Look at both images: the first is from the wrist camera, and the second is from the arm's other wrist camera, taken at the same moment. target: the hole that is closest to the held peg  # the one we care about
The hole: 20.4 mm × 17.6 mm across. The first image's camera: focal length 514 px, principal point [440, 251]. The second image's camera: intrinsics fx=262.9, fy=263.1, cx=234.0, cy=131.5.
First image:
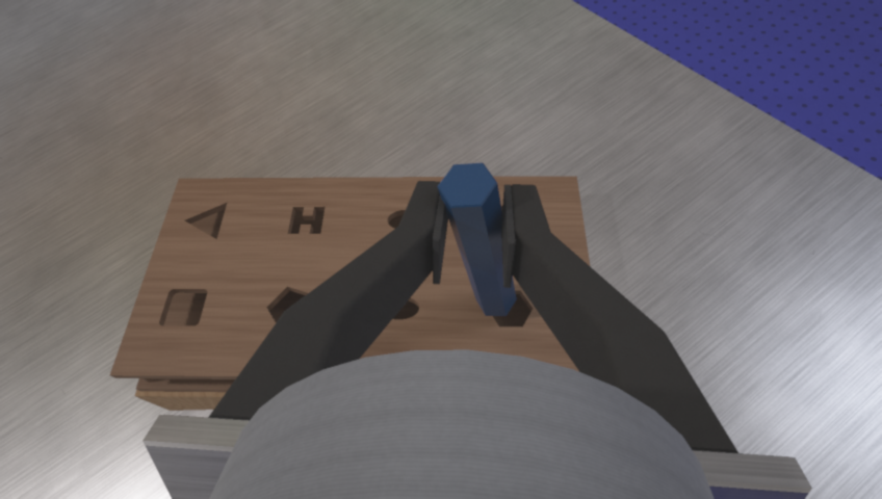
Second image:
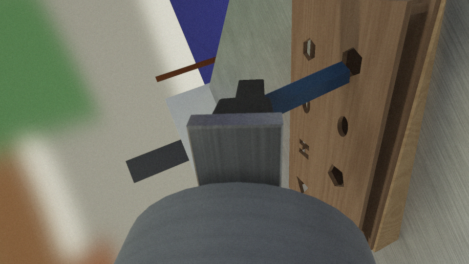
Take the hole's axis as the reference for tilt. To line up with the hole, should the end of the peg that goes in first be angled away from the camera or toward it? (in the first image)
toward
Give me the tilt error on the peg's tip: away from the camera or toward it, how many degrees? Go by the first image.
Away from the camera, 5°
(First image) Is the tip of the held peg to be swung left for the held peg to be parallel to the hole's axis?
yes
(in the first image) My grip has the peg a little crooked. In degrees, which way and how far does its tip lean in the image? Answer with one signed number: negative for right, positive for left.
-8°
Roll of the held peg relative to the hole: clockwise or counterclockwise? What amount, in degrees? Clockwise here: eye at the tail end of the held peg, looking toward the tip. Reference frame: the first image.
clockwise, 3 degrees
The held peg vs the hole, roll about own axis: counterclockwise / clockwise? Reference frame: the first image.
clockwise
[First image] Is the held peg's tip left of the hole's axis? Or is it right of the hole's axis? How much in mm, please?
left, 6.5 mm
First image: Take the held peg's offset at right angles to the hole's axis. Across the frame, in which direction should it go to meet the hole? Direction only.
right
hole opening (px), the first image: [510, 308]
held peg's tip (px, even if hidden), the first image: [496, 300]
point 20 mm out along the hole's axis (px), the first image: [514, 288]
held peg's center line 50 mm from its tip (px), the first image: [482, 246]
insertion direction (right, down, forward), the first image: [0.03, 0.51, 0.86]
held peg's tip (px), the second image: [341, 73]
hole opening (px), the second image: [351, 62]
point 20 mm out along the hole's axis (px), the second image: [326, 68]
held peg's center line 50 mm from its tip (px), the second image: [279, 101]
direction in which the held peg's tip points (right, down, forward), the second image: [0.88, -0.41, 0.23]
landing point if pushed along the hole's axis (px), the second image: [348, 71]
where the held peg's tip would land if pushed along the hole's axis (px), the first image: [495, 305]
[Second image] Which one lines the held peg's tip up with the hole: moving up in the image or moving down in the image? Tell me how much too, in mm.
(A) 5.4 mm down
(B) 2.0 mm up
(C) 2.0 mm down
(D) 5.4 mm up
D
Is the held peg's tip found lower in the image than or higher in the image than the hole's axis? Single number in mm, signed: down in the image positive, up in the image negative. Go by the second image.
5.4
